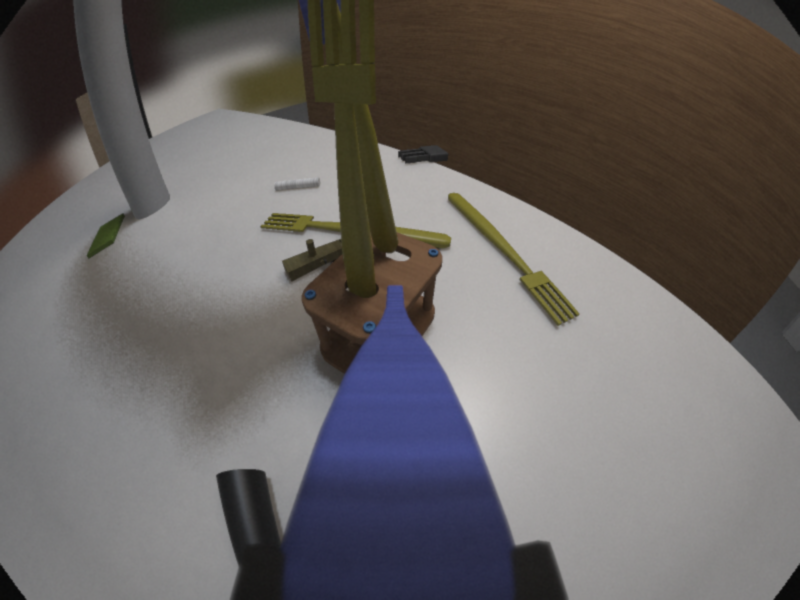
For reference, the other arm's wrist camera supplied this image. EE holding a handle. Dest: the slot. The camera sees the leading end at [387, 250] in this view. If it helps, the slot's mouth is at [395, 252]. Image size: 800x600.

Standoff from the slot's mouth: 1 mm
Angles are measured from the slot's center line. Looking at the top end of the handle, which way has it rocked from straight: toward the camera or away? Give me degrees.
Away from the camera, 2°
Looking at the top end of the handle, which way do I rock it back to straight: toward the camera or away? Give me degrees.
Toward the camera, 2°
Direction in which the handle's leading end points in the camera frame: [0.16, 0.68, 0.72]
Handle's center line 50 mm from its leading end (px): [360, 136]
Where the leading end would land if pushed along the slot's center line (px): [387, 251]
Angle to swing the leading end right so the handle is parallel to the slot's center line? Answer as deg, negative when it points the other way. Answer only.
-10
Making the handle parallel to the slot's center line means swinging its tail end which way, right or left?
Right
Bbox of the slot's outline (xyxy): [380, 243, 411, 261]
